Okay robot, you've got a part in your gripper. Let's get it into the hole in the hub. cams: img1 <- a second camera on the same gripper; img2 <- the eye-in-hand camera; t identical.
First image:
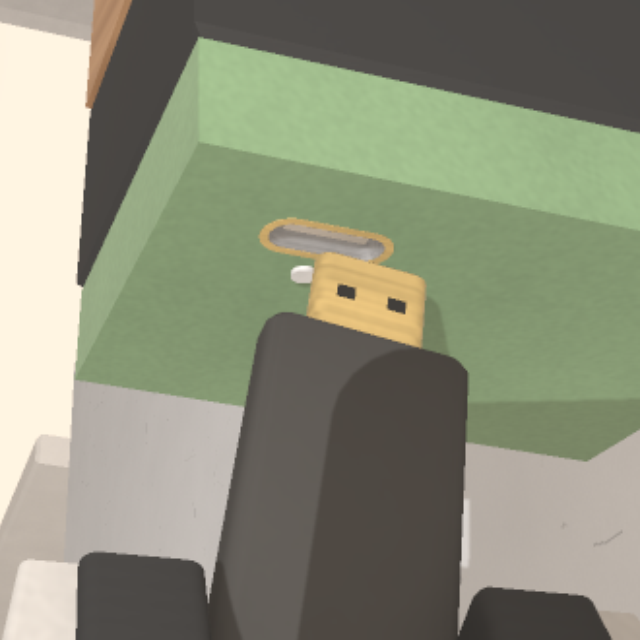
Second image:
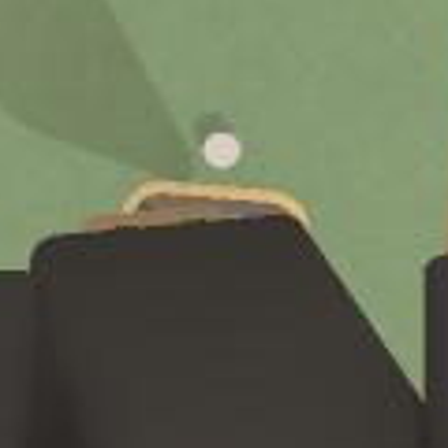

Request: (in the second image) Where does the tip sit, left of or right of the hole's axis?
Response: left

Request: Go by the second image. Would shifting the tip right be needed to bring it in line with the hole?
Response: yes

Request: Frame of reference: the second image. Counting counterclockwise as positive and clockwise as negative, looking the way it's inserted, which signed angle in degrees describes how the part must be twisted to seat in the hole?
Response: -8°

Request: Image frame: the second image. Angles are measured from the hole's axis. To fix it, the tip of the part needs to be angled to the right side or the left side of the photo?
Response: It needs to be angled to the right side.

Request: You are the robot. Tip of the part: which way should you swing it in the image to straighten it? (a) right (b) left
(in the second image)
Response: a

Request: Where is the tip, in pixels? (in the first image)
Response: (370, 270)

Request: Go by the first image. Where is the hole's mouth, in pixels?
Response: (326, 242)

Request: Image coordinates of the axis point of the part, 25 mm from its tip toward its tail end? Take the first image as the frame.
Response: (331, 608)

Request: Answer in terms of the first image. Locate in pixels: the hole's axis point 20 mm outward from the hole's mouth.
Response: (349, 506)

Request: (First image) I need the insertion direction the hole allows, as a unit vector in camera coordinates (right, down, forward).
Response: [0.05, -0.80, 0.60]

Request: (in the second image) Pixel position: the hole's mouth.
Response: (215, 225)

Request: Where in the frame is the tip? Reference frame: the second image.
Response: (152, 230)

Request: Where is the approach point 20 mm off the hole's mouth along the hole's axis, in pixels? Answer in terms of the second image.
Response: (194, 343)

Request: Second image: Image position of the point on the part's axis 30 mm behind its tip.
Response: (243, 432)

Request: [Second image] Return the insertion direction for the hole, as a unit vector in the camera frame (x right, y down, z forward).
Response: [-0.01, -0.16, 0.99]

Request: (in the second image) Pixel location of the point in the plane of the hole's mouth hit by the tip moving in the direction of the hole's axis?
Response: (155, 221)

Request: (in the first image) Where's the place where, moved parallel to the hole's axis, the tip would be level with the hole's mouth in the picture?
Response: (368, 250)
